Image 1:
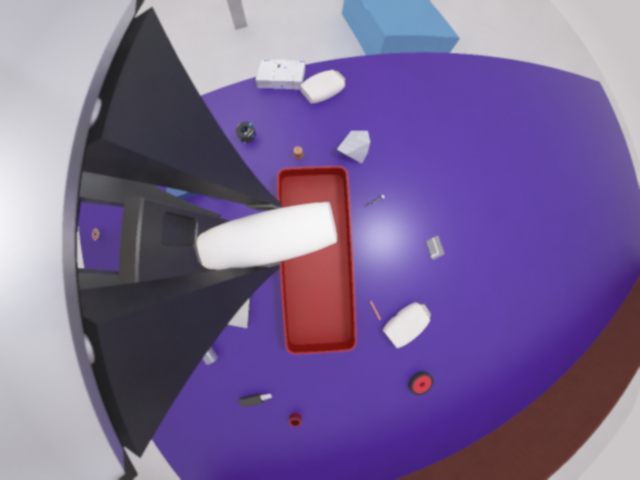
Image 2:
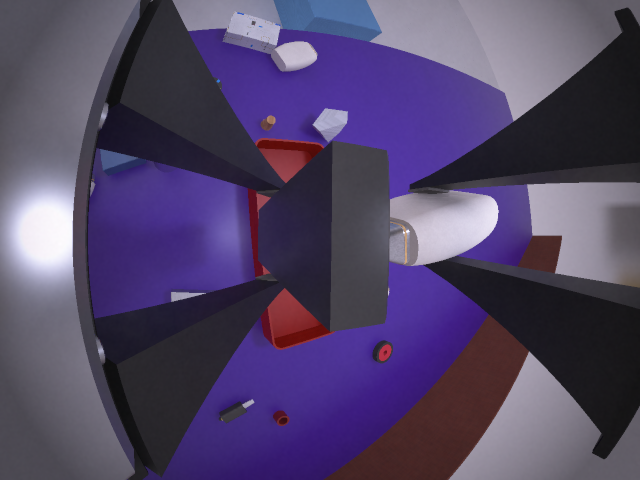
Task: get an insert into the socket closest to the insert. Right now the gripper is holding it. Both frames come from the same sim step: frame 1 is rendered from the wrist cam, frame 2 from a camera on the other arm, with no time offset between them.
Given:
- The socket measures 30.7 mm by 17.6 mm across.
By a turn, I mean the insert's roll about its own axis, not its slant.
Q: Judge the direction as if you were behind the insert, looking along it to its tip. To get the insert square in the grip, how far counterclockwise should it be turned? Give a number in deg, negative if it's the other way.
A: -9

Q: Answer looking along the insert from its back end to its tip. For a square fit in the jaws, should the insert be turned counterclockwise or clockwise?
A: Clockwise
